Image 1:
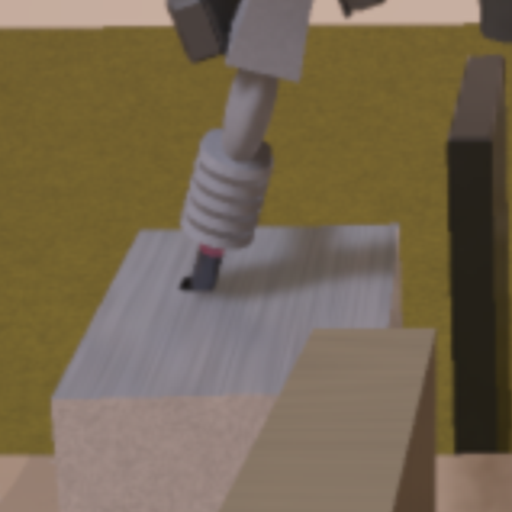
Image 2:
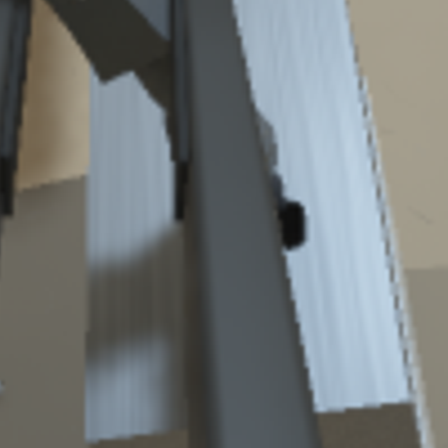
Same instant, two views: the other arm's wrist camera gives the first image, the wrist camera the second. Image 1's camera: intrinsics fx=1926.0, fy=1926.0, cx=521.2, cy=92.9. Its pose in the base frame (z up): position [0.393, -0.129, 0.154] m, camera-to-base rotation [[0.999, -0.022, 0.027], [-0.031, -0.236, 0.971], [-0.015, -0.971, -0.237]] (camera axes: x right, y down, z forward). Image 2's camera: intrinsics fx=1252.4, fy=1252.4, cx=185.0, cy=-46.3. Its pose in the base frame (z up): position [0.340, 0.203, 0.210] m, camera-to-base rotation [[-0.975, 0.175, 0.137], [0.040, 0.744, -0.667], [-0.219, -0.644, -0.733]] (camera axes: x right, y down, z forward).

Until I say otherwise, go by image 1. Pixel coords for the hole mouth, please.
(195, 283)

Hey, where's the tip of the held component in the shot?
(202, 280)

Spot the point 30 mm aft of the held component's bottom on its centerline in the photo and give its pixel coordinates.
(256, 81)

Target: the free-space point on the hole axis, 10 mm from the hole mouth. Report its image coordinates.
(191, 212)

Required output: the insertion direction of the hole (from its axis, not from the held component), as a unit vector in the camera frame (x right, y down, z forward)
[0.01, 0.97, 0.24]

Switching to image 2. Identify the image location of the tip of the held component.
(273, 195)

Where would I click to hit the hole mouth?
(290, 224)

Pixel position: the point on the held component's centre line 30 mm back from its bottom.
(153, 53)

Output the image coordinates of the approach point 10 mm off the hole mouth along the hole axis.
(277, 184)

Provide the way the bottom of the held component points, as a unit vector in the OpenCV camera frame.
[0.50, 0.66, 0.56]

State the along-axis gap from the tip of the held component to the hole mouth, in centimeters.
0.15 cm

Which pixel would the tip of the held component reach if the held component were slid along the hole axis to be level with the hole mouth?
(275, 201)

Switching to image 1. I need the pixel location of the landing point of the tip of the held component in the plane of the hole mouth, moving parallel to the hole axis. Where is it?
(203, 291)

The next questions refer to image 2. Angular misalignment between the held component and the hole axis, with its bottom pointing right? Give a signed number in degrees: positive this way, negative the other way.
16

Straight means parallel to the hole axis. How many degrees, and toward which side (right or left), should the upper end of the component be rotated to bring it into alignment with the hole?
16° to the right

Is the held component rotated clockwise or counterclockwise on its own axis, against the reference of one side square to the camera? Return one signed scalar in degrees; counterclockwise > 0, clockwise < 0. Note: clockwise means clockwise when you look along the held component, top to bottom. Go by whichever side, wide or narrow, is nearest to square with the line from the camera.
-24

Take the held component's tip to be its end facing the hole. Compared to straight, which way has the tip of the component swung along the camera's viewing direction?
Toward the camera

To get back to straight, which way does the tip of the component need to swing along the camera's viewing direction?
Away from the camera

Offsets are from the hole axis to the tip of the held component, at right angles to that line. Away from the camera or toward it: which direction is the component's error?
Away from the camera.

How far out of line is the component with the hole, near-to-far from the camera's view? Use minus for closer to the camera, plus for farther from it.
+3.8 mm

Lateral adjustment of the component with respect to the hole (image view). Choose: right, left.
Right

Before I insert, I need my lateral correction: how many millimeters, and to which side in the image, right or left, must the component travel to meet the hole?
0.9 mm, right

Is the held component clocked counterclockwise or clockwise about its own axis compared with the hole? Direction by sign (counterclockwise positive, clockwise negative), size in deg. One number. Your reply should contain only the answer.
5

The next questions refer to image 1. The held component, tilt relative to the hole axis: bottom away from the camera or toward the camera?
Away

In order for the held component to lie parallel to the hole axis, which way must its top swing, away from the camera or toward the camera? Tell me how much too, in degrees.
Away, 11°
